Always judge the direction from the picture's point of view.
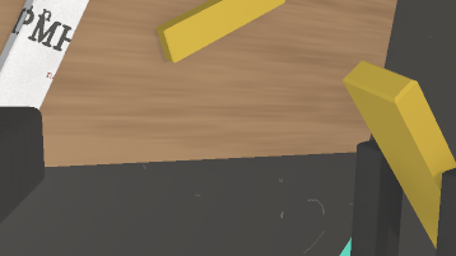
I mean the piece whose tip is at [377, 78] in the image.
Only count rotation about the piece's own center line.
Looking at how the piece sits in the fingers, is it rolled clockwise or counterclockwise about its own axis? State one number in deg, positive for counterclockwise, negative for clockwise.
-7
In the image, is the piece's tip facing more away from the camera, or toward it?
toward
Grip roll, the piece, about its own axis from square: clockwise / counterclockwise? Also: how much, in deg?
clockwise, 7°
